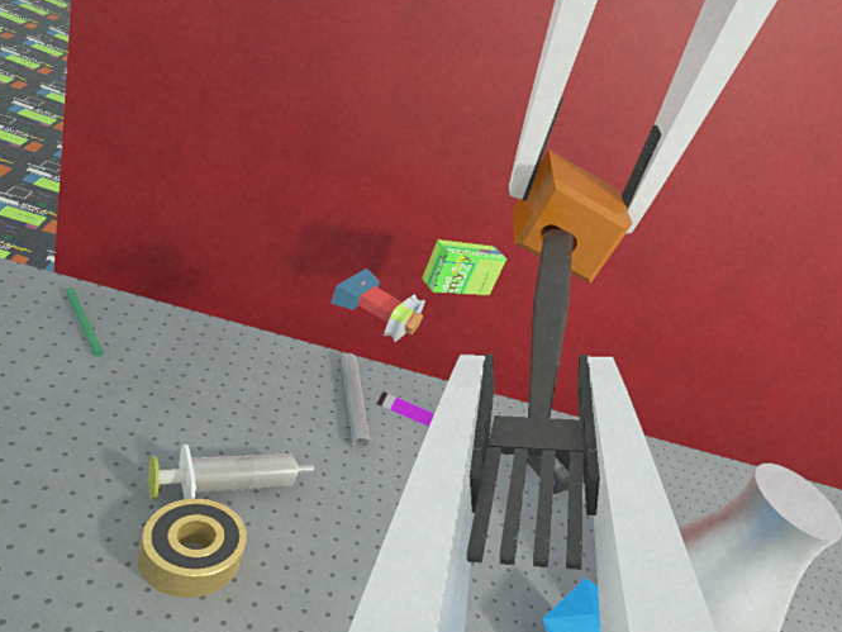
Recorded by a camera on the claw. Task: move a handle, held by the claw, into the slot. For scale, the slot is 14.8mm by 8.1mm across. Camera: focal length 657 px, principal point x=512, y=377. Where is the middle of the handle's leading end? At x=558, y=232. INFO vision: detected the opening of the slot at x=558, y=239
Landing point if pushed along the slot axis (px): x=557, y=225
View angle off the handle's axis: 20 degrees
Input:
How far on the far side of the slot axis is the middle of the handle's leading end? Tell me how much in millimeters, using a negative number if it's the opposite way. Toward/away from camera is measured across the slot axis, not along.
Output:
-5.4
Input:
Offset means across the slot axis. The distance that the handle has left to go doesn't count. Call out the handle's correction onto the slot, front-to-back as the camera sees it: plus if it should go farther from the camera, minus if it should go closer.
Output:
+5.4 mm
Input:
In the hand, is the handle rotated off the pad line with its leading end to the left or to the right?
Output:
Right
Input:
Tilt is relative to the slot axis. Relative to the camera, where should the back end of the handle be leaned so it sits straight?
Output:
Away from the camera
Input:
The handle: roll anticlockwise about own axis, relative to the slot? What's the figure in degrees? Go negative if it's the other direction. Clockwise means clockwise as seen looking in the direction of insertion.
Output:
30
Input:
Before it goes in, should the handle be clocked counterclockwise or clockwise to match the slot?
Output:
clockwise
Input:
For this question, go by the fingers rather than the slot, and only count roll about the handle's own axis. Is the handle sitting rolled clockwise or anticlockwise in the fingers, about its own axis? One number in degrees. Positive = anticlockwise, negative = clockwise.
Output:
0
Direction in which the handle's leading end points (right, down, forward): [0.10, -0.54, 0.84]
